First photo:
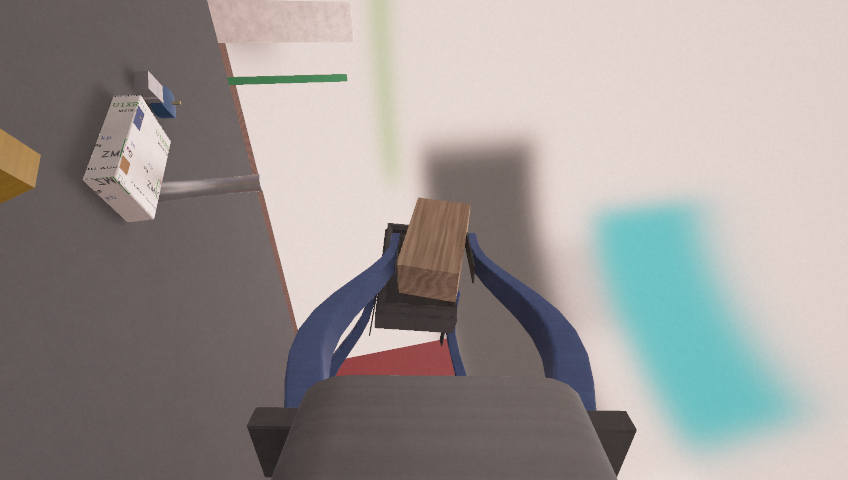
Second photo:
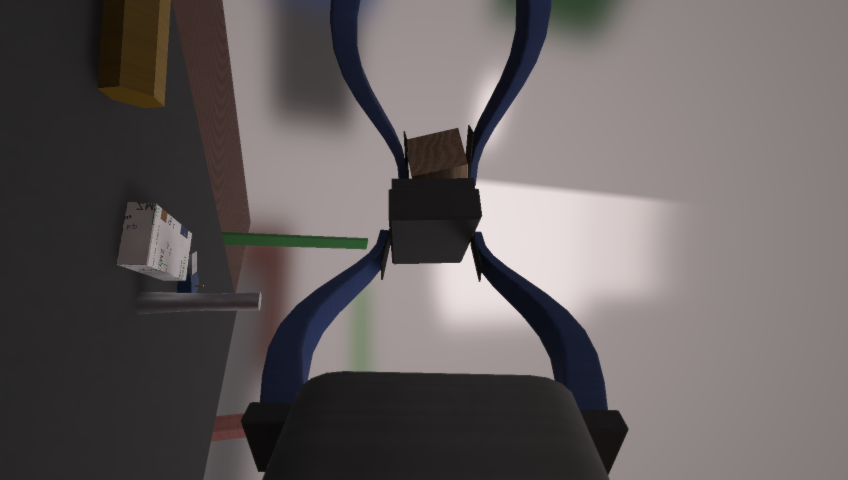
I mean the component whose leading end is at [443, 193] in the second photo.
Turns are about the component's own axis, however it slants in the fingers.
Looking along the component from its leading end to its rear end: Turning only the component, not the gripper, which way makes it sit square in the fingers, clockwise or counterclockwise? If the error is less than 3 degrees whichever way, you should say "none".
clockwise
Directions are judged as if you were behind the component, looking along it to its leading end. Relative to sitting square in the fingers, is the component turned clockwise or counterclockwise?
clockwise
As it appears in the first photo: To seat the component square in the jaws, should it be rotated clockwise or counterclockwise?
counterclockwise
